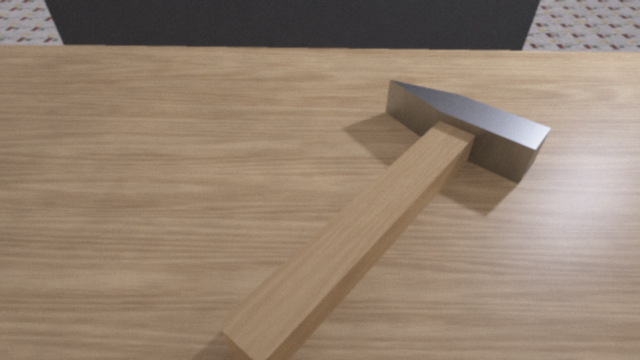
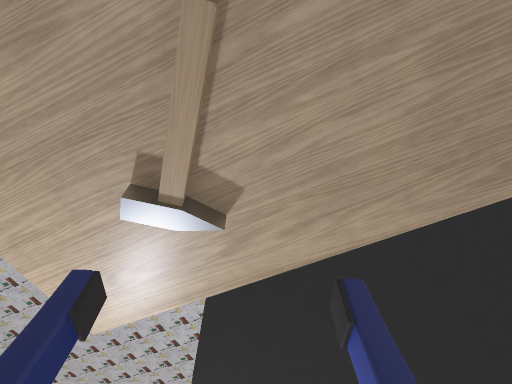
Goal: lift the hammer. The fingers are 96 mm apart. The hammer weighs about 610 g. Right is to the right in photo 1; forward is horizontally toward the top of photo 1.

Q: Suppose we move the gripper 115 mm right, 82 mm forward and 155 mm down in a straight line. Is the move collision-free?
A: Yes.
